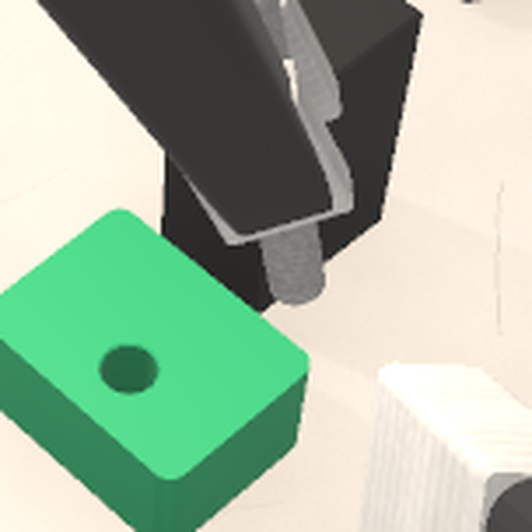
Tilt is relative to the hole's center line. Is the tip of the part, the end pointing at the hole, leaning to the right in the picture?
Yes
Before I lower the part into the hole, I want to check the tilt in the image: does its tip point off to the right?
Yes
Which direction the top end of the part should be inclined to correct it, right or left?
It should be inclined to the right.
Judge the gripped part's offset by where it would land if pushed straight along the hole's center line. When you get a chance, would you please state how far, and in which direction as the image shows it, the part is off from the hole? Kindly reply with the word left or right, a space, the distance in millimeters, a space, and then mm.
right 26.0 mm
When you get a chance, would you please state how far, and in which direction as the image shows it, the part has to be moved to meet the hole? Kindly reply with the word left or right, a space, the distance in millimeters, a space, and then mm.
left 26.0 mm
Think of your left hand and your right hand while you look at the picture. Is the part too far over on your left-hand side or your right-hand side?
It's too far over on the right-hand side.
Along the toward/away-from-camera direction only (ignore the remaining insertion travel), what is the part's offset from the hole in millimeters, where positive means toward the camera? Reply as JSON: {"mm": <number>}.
{"mm": 2.6}
